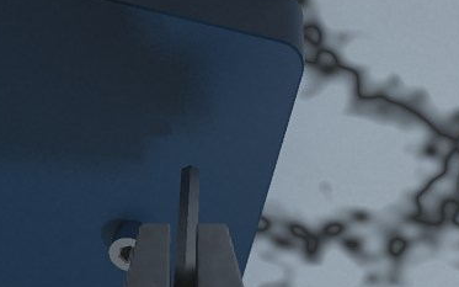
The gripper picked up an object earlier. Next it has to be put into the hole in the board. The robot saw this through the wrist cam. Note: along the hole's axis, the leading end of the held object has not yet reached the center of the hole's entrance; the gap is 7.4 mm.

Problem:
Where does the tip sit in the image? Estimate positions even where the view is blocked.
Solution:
[190, 172]

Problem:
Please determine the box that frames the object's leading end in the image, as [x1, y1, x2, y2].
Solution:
[181, 164, 199, 180]

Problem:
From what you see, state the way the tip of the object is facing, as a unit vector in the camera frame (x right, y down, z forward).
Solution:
[0.05, -0.41, 0.91]

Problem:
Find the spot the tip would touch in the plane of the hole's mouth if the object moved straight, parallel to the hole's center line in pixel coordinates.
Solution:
[195, 149]

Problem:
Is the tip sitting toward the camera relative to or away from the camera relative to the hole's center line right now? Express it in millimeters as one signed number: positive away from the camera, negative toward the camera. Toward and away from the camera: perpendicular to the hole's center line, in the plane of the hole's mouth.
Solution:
-28.4

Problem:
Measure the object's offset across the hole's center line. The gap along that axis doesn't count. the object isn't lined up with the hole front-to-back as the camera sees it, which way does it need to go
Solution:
back, away from the camera

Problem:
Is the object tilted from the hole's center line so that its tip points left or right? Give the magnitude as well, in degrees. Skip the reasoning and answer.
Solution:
left, 6°

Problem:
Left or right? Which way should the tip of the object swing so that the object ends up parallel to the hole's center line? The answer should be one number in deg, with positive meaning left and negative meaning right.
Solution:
-6

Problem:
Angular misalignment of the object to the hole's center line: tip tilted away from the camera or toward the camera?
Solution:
toward

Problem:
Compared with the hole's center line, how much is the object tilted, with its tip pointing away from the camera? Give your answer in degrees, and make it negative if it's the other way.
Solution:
-2
